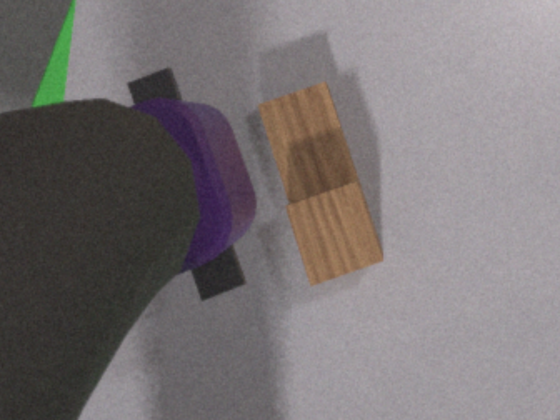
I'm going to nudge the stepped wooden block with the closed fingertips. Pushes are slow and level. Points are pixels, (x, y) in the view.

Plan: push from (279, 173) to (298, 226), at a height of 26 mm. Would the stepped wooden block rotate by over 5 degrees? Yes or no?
Yes
